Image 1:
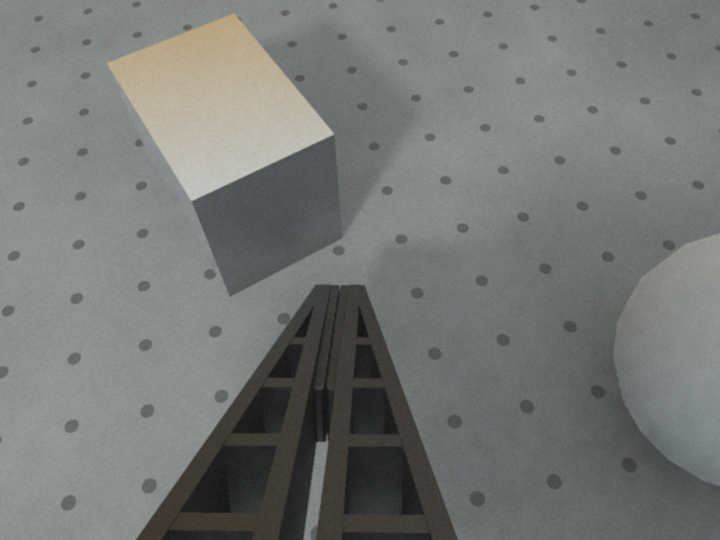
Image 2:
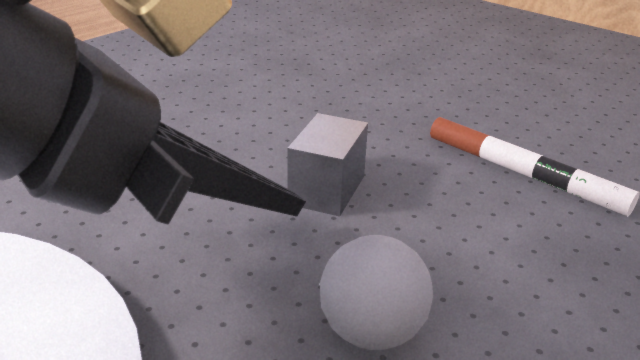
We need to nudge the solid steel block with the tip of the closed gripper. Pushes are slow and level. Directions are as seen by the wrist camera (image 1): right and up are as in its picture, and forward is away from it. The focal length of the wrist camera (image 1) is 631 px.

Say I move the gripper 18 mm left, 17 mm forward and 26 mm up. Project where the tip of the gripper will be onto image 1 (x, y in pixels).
(266, 192)

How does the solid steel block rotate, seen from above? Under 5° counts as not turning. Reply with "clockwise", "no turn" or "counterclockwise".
no turn

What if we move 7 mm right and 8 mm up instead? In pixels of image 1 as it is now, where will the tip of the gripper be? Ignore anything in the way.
(375, 269)
